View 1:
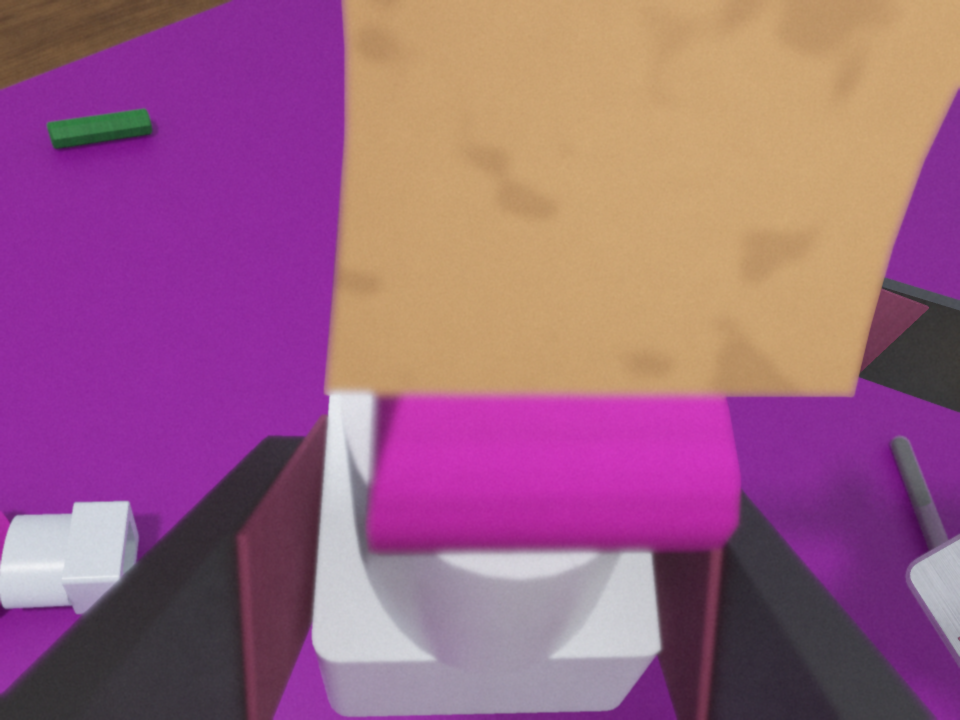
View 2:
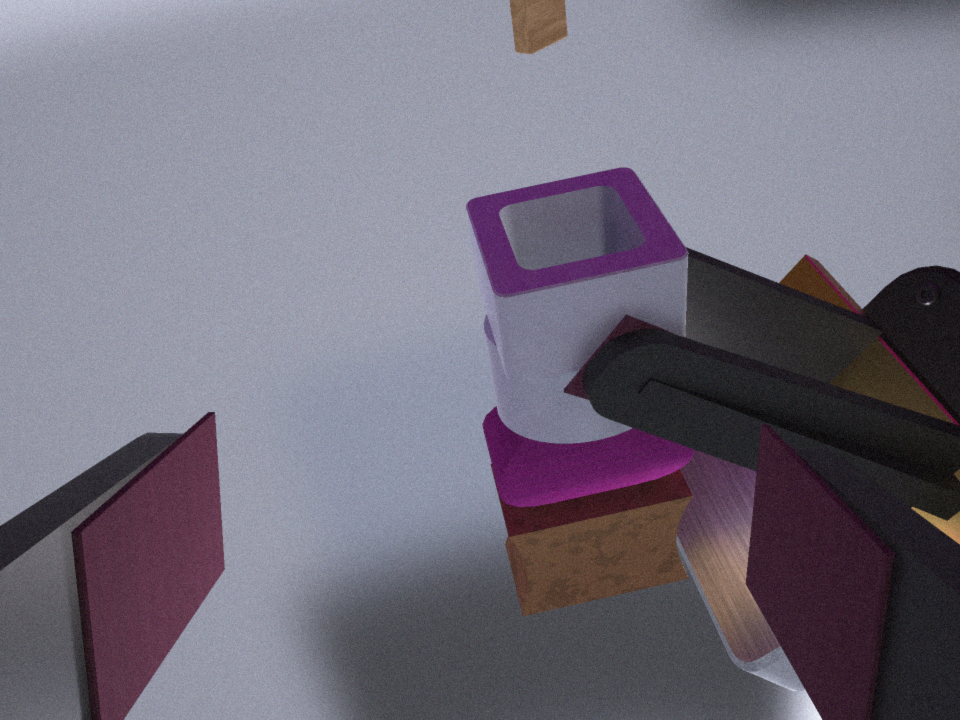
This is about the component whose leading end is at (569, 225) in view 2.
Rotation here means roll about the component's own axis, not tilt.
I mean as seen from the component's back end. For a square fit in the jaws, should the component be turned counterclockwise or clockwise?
clockwise

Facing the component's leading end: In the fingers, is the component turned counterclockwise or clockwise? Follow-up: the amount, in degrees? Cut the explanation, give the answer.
clockwise, 4.2°

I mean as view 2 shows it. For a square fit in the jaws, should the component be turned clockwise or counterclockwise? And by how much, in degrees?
counterclockwise, 4.2°

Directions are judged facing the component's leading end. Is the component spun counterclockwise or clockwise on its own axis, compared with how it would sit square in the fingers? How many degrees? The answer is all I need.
clockwise, 4.2°

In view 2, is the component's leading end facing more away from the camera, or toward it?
toward
